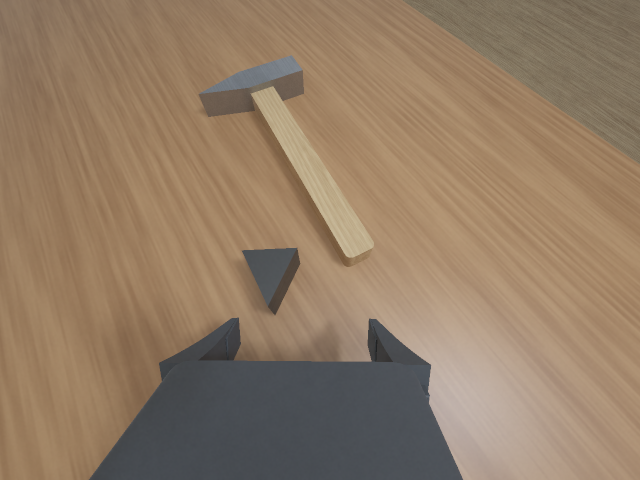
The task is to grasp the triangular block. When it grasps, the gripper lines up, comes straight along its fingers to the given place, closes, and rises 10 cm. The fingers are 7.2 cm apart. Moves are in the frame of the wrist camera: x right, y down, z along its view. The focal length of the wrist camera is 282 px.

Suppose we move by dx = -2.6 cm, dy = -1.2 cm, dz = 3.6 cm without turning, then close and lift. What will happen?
It's held firmly, and lifts cleanly.

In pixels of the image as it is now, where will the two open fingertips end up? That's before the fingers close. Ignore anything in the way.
(217, 297) and (321, 297)

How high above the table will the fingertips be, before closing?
1.4 cm

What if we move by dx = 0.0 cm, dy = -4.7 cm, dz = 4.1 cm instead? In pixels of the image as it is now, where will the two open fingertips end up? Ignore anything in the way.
(256, 246) and (358, 246)

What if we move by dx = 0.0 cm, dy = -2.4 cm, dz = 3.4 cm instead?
(253, 279) and (359, 279)
